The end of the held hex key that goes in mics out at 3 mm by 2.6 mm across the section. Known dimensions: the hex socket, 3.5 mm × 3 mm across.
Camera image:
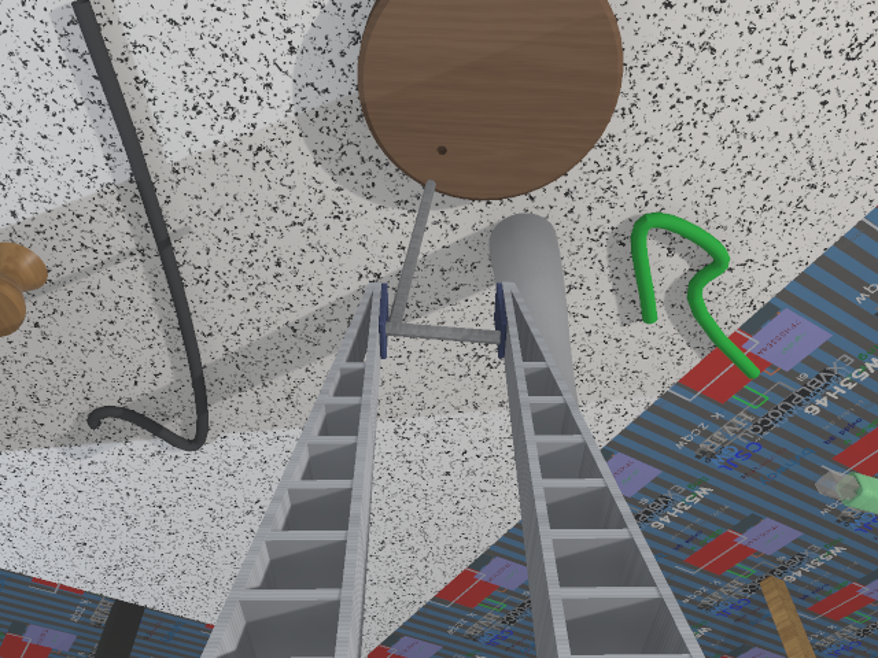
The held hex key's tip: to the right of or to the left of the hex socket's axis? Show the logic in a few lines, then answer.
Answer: Tip at [430, 183], hex socket at [441, 150]
Gap along the axis ≈ 30.9 mm
Pushed straight in, it lands at [430, 136]
Its miss has a component of 10.8 px to the left
Scale that way ≈ 3.11 px/mm
Offset = 10.8 / 3.11 = 3.5 mm
Final answer: Left

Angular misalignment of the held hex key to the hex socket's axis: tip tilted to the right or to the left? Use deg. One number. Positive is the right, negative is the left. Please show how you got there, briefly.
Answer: Tip at [430, 183]
50 mm back along its center line: [404, 285]
If it were straight, that would be at [431, 287]
The difference has a component of 27.4 px to the left
At about 4.28 px/mm, that's 27.4 / 4.28 = 6.4 mm
Its rear end leans asin(6.4 / 50) = 7° that way, so its tip points to the right
Final answer: 7

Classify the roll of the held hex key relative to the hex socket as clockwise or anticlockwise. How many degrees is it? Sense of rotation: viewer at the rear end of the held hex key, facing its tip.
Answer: Can't tell exactly from this view: somewhere between 9 degrees clockwise and 28 degrees anticlockwise. I'd look again from closer, or from another side.

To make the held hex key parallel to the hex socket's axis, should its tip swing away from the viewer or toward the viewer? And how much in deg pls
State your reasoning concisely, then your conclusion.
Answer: Tip at [430, 183]
50 mm back along its center line: [404, 285]
If it were straight, that would be at [431, 287]
The difference has a component of 1.8 px toward the viewer
At about 3.45 px/mm, that's 1.8 / 3.45 = 0.5 mm
Its rear end leans asin(0.5 / 50) = 1° that way, so its tip points away from the viewer
Final answer: 1 degree toward

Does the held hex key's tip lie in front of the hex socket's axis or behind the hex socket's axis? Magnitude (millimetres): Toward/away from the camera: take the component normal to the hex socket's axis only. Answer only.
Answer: 4.9 mm in front
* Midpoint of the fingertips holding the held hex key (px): [441, 300]
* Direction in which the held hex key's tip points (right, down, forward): [0.12, -0.63, 0.77]
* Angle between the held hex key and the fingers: 7 degrees
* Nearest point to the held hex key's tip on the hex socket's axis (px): [443, 198]
